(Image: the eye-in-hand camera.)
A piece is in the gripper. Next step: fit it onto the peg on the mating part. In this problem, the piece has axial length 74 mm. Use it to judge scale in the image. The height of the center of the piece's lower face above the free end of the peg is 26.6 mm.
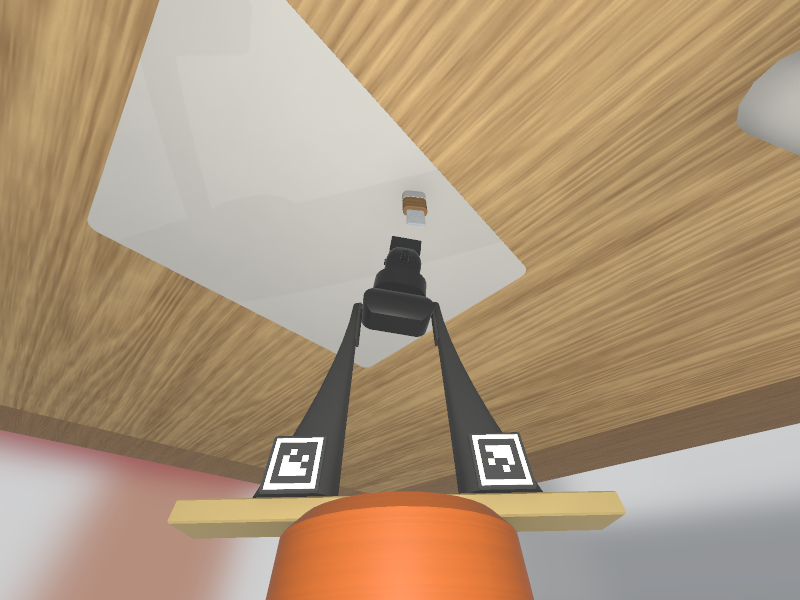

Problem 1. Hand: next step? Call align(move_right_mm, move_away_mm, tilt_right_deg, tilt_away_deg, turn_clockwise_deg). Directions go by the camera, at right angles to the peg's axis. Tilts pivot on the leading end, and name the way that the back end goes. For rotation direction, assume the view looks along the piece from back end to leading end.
align(8.2, 2.6, 6, 1, -2)

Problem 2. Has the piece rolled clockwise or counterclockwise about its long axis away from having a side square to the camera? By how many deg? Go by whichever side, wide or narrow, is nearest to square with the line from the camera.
clockwise, 3 deg

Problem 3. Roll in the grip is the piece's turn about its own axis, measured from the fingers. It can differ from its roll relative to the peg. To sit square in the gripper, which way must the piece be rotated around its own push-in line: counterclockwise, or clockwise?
It must be rotated counterclockwise, by 8 degrees.

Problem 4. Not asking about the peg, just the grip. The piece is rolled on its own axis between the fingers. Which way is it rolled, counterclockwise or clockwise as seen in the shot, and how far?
Clockwise, 8°
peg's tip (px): (416, 225)
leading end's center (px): (405, 243)
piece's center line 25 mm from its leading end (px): (402, 266)
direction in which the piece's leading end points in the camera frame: [0.09, -0.70, 0.71]
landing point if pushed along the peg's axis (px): (405, 223)
